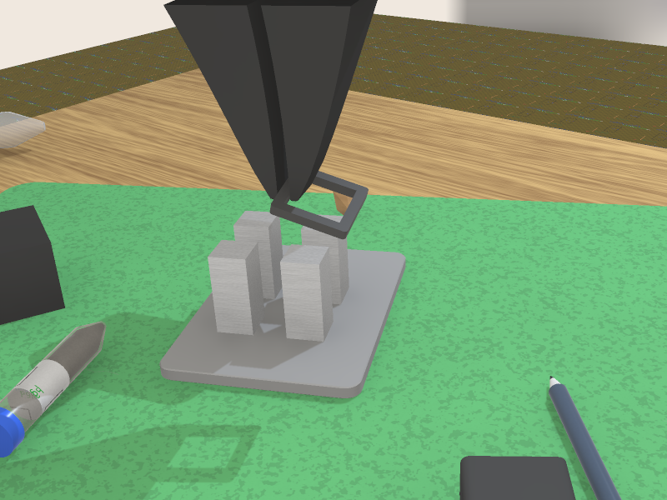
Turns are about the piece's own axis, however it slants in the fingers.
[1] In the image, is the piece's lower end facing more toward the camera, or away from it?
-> Away
